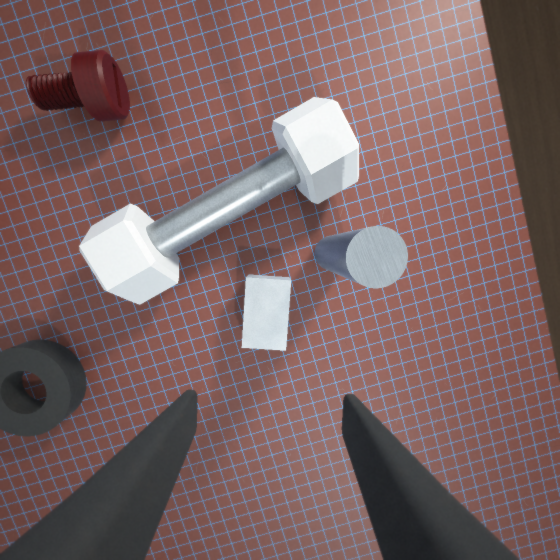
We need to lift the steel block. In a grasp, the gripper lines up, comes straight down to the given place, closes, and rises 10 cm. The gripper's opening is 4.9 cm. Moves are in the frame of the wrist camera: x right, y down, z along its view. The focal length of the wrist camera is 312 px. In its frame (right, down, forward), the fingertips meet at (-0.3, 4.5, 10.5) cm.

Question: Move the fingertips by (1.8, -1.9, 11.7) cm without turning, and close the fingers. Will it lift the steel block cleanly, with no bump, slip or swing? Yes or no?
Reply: No
